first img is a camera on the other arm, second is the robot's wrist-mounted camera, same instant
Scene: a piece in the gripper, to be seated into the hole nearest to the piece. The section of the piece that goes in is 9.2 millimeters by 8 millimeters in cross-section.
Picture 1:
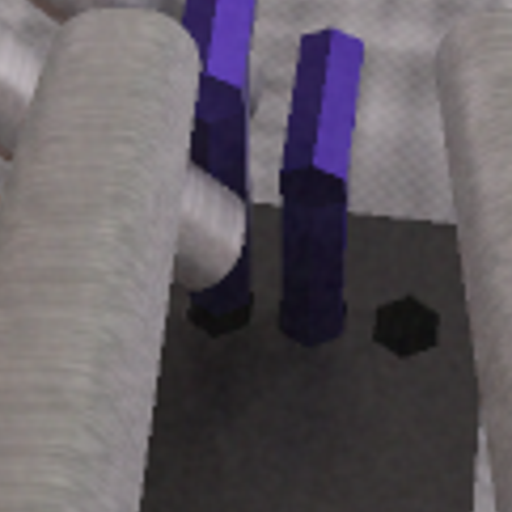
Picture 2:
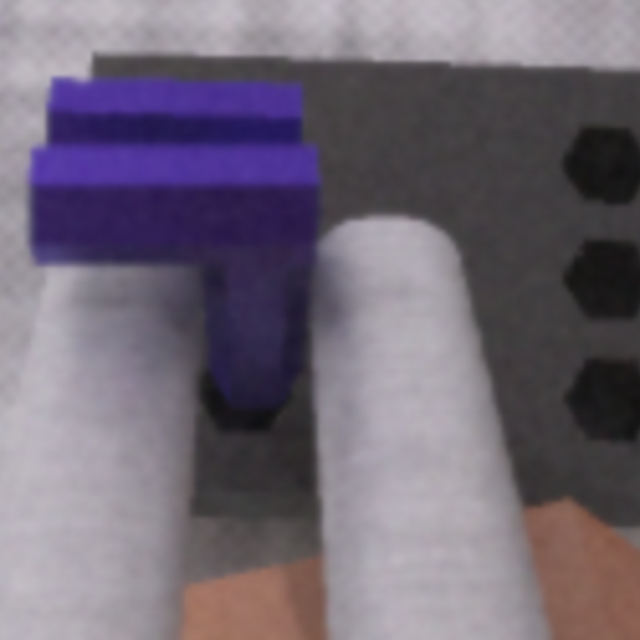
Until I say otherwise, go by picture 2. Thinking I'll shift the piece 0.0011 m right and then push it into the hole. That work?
Not yet. That move goes the wrong way. Move the piece 0.0011 m left. Then guide it straight in.

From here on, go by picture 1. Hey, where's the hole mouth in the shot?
(219, 305)

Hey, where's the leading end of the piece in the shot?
(220, 288)

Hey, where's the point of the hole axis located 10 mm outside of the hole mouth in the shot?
(217, 265)

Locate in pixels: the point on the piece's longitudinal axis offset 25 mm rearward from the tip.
(216, 181)

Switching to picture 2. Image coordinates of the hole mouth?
(244, 390)

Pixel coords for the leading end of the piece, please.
(255, 369)

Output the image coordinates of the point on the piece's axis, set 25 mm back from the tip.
(255, 295)

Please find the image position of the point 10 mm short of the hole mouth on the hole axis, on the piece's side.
(244, 364)

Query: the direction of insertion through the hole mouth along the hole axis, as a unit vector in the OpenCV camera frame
[0.00, 0.31, 0.95]

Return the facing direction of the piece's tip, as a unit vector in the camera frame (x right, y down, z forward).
[0.00, 0.31, 0.95]

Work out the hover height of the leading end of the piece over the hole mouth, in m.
0.0062

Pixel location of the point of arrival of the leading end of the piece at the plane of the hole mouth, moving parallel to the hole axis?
(256, 385)

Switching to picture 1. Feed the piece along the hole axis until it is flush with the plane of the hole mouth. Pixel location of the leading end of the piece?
(221, 312)

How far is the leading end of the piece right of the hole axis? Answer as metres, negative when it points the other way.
0.0003
